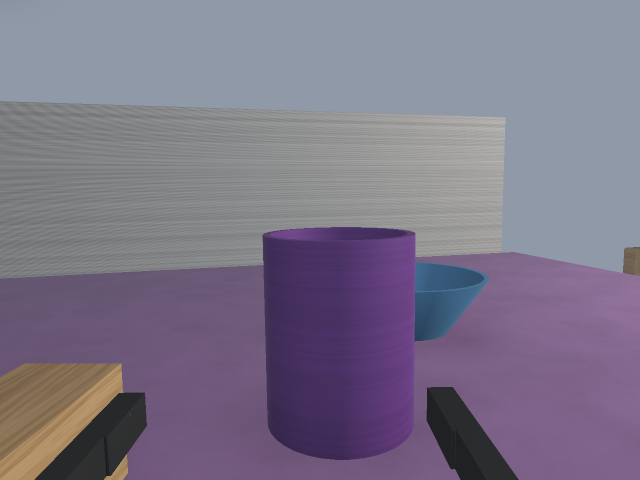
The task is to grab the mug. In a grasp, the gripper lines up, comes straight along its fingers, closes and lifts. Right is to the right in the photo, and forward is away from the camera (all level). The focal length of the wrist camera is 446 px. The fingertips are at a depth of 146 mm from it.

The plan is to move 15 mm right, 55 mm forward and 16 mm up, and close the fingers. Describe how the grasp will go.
It's held firmly, and lifts cleanly.

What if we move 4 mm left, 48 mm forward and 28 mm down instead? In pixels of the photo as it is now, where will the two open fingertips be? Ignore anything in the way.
(182, 416) and (390, 412)

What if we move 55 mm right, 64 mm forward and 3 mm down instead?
(316, 347) and (510, 344)

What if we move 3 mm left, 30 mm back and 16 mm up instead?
(86, 407) and (444, 401)

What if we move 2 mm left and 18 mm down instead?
(144, 461) and (420, 456)

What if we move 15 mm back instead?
(126, 434) and (438, 428)

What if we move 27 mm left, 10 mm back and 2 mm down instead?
(47, 432) and (348, 426)

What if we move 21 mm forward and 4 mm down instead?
(168, 392) and (413, 387)

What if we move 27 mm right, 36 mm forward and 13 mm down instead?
(248, 395) and (471, 391)
